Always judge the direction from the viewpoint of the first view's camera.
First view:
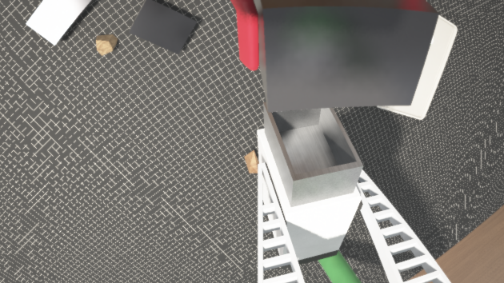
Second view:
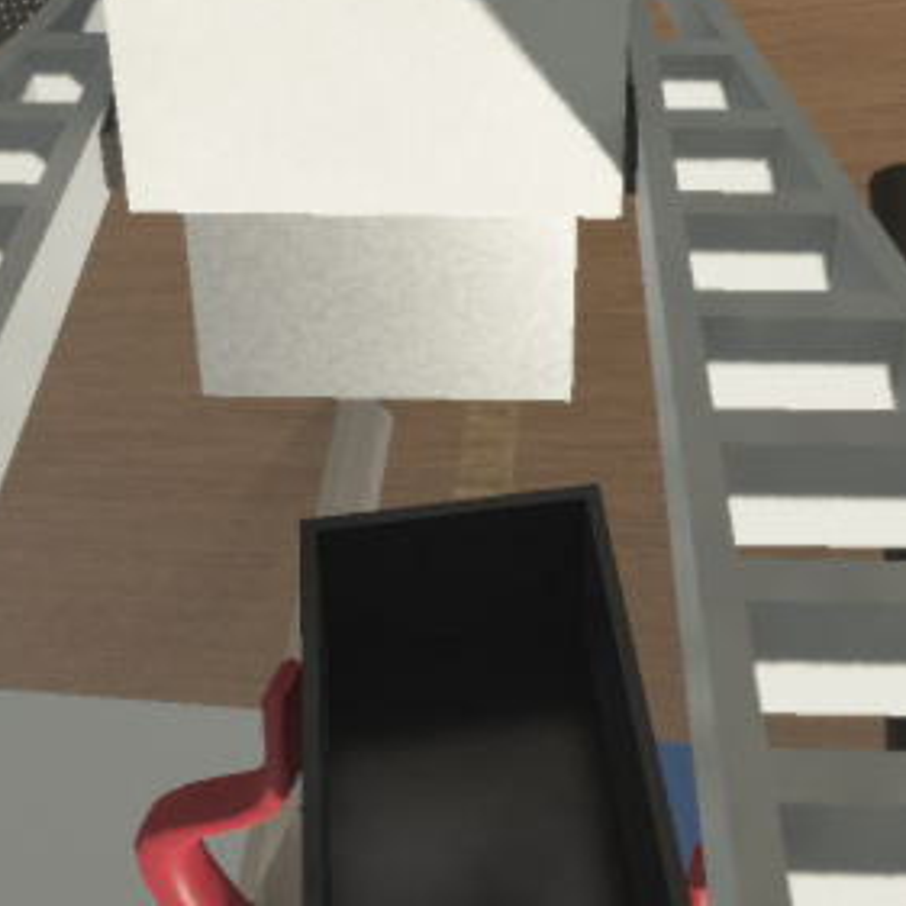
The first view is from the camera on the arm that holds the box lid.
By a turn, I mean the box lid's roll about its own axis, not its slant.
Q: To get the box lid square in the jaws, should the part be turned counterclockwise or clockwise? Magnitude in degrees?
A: counterclockwise, 30 degrees
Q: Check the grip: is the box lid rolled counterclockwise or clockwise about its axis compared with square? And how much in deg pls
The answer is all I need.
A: clockwise, 30 degrees
